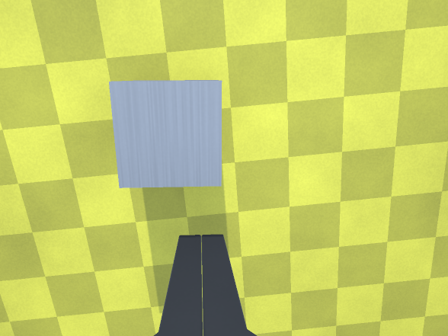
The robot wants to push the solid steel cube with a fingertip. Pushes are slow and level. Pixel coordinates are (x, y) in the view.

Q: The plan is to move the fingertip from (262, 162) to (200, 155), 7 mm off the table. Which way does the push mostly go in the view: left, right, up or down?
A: left

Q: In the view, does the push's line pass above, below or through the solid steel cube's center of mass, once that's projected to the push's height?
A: Below it

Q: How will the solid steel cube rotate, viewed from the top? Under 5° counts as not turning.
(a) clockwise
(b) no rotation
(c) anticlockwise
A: a
